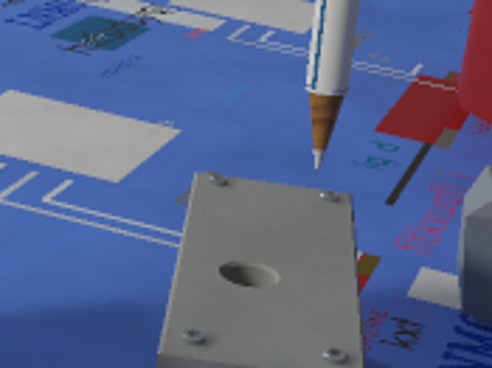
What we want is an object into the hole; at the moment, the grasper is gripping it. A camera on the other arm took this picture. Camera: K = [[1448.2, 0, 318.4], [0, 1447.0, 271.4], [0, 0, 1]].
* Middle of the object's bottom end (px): [317, 168]
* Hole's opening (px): [249, 274]
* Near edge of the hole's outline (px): [247, 285]
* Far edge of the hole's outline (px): [251, 263]
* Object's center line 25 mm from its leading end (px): [334, 29]
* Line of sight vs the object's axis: 78°
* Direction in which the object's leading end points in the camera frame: [-0.12, 0.96, 0.27]
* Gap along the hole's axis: 26 mm
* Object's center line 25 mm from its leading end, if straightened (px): [339, 33]
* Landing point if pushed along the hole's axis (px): [296, 295]
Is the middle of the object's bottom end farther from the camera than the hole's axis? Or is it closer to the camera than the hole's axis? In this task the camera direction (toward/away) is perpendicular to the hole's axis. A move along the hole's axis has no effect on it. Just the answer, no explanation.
Closer
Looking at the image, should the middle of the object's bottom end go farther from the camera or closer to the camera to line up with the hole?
Farther
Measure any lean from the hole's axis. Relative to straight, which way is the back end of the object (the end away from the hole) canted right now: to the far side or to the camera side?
Far side
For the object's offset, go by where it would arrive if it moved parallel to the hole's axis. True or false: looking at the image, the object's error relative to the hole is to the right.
True
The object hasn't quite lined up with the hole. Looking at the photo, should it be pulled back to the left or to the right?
It should be pulled back to the left.
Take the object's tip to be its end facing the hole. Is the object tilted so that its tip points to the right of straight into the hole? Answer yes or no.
yes
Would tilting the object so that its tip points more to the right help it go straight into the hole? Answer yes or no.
no
